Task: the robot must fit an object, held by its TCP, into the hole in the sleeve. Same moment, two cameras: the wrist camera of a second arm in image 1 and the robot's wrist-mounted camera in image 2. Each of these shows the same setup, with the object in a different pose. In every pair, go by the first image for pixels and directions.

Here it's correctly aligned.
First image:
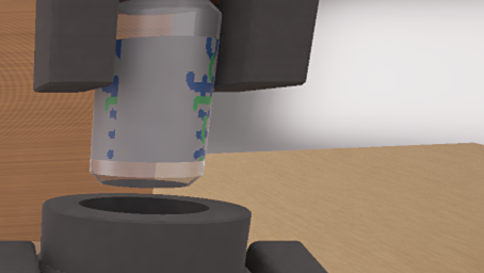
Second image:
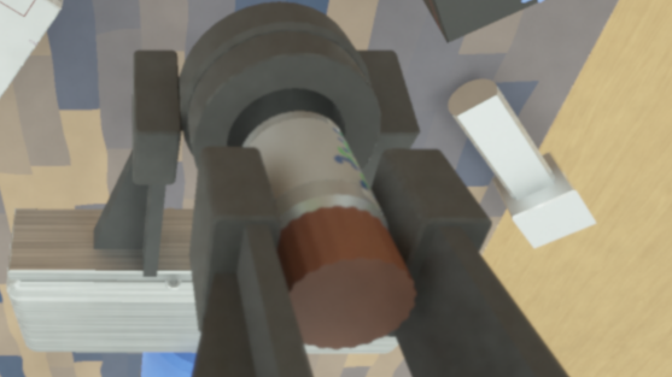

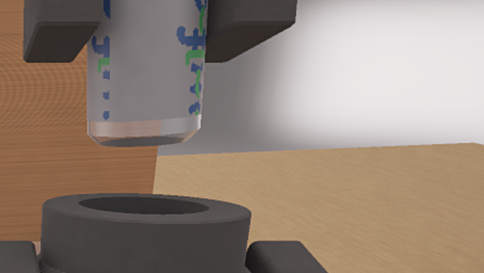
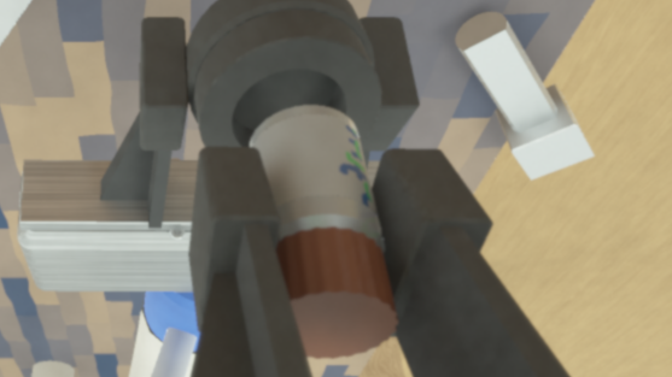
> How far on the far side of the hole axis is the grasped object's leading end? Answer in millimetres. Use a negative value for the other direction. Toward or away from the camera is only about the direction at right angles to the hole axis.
3.2
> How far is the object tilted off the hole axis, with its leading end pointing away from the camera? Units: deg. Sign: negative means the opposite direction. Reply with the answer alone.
4

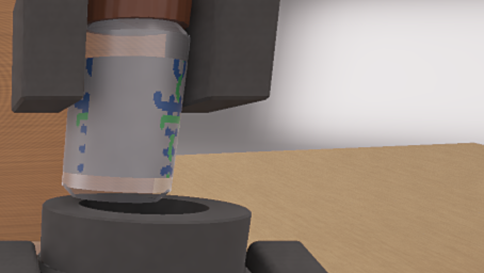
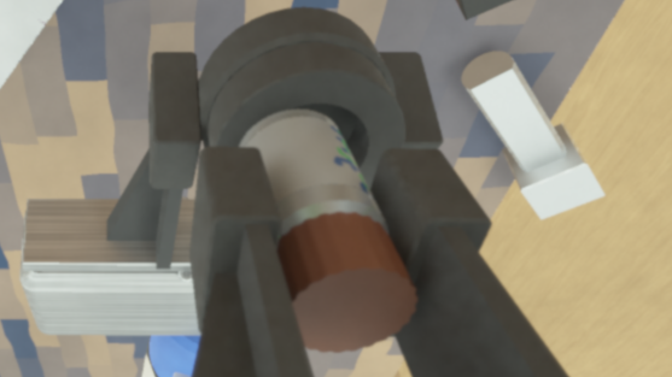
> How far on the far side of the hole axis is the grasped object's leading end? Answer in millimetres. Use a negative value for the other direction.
0.8
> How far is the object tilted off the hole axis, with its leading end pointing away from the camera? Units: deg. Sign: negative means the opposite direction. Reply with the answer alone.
-2
